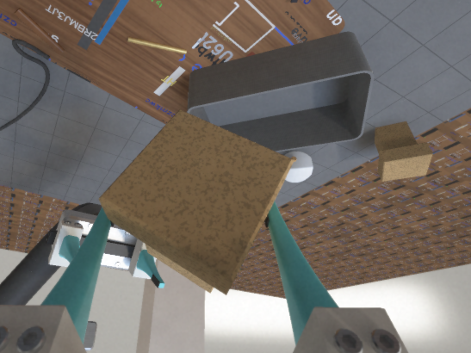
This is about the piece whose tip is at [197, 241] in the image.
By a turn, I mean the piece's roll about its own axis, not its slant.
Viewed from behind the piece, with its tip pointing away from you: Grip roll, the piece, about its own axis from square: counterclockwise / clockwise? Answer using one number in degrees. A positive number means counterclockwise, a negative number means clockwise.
-32
